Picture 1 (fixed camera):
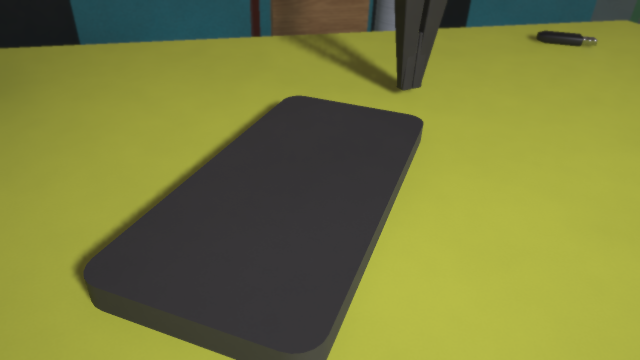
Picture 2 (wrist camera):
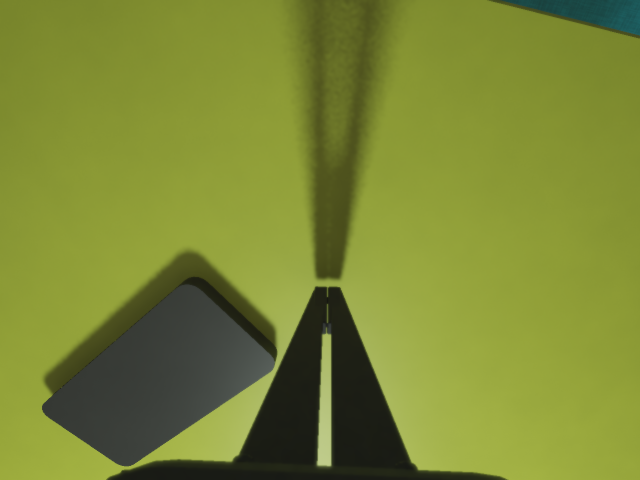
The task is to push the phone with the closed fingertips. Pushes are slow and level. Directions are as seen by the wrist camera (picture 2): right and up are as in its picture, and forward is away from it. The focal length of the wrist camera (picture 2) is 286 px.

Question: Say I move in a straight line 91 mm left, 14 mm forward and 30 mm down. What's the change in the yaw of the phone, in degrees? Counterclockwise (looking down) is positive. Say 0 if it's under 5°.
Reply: 11

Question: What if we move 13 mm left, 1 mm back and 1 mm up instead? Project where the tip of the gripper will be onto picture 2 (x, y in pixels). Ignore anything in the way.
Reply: (304, 290)

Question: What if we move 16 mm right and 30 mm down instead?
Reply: (354, 343)
